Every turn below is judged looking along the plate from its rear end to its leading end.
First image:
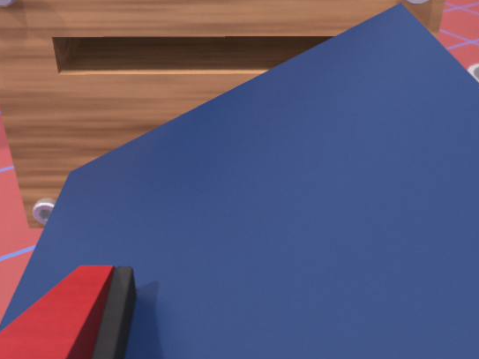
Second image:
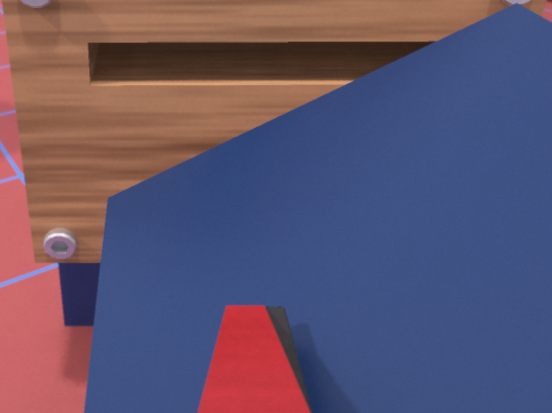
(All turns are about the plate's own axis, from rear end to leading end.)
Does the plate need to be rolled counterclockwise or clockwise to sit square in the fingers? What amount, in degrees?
Clockwise, 30°
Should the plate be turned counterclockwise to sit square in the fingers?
No
